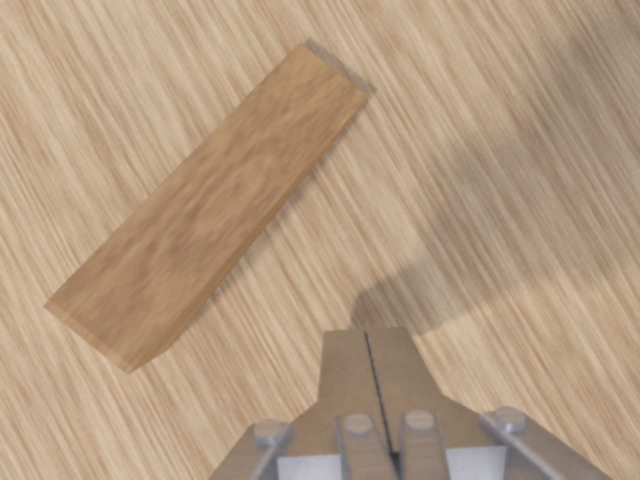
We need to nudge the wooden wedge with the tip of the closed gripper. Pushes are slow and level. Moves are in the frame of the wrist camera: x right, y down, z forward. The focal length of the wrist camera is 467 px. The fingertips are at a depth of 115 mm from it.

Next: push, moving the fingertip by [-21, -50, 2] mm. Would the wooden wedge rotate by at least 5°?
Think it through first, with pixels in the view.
The push goes from [365, 345] to [279, 144].
In the view, it goes mostly up.
The center of mass is at [199, 228].
The push's line passes right of the center of mass.
Pushing up, right of the center of mass, turns it counterclockwise.
Answer: Yes.
